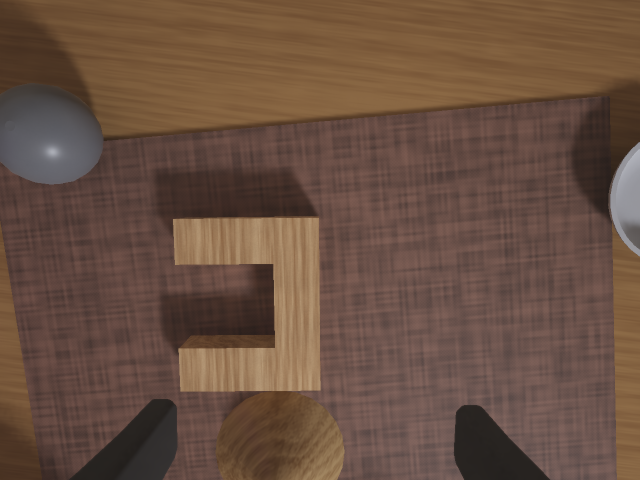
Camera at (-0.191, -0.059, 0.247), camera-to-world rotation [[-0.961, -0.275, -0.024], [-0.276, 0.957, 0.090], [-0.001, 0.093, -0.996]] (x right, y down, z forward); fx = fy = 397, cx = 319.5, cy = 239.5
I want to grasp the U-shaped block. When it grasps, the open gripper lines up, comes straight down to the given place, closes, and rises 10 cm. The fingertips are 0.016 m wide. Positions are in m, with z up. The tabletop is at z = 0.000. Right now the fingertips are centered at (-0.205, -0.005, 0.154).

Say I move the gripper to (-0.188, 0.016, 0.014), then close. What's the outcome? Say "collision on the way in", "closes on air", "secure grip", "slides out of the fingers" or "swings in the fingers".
secure grip

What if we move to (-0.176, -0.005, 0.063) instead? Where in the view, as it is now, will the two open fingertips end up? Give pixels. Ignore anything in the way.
(185, 302) and (330, 305)

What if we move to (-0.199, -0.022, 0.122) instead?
(207, 316) and (418, 321)

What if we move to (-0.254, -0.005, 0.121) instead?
(356, 409) and (561, 413)

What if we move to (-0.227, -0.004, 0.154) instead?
(262, 454) and (537, 460)
